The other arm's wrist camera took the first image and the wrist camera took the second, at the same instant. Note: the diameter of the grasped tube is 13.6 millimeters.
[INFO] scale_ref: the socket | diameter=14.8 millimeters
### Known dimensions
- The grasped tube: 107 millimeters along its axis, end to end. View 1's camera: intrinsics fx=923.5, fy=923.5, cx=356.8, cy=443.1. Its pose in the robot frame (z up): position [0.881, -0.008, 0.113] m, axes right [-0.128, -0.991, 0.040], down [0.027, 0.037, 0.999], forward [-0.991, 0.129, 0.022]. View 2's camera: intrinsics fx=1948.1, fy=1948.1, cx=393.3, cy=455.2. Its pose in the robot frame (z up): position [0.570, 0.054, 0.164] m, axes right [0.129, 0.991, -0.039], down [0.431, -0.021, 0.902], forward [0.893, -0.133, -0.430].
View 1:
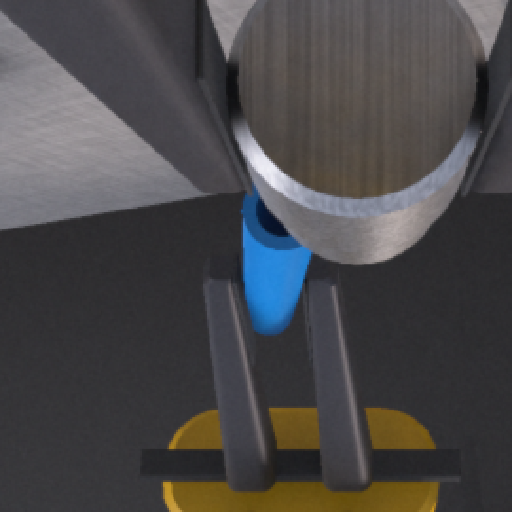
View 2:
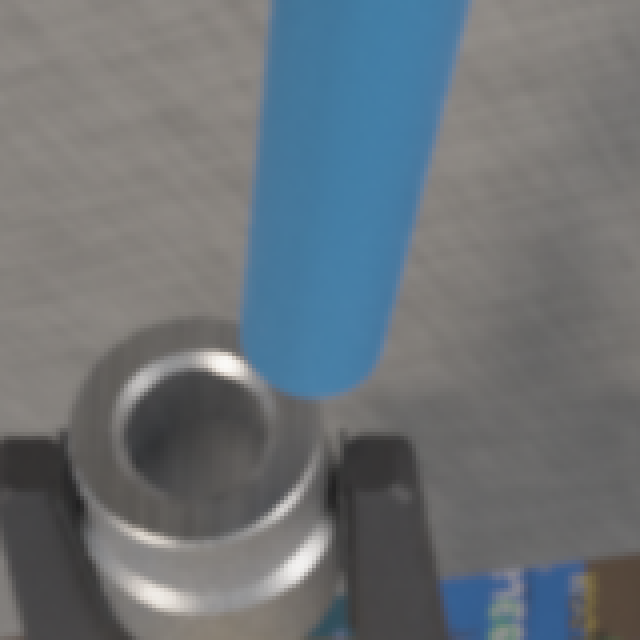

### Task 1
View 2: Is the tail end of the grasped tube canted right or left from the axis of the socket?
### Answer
right
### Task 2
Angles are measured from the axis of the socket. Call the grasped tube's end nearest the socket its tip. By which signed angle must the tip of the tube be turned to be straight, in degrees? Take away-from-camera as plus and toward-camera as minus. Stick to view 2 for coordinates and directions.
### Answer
-2.2°
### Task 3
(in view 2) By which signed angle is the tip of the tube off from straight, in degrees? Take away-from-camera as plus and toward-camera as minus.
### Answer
+2.2°
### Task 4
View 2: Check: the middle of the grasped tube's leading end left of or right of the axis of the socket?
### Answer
right
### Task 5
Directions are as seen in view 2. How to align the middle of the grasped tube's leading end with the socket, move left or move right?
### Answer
left
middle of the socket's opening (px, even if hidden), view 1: (357, 176)
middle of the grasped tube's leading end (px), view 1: (282, 210)
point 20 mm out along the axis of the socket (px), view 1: (357, 210)
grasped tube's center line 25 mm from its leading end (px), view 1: (277, 245)
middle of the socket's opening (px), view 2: (195, 427)
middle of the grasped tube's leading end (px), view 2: (312, 331)
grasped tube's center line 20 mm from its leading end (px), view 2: (330, 224)
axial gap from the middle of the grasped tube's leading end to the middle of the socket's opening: 20.6 mm
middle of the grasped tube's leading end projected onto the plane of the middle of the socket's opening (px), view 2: (320, 425)
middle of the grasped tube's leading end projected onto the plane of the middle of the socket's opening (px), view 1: (271, 175)
